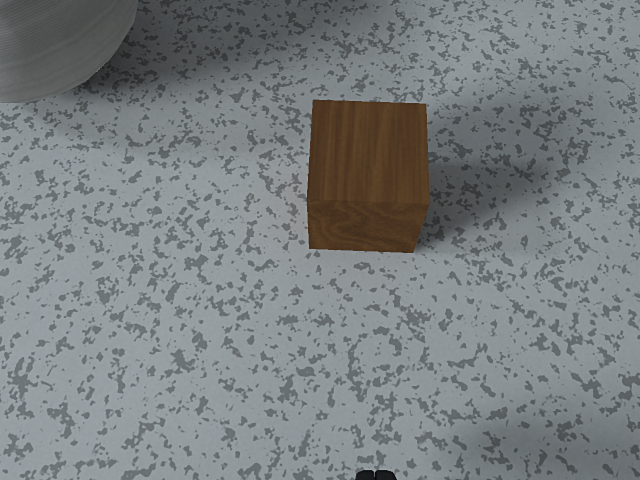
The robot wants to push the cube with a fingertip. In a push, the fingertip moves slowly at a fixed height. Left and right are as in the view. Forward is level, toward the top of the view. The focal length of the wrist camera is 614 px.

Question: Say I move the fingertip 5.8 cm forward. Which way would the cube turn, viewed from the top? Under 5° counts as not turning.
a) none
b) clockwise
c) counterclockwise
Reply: a

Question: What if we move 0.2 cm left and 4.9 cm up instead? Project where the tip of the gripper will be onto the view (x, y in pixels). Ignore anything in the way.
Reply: (389, 450)

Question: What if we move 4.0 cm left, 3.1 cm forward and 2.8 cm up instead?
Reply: (140, 268)

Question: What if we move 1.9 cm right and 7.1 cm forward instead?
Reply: (442, 156)
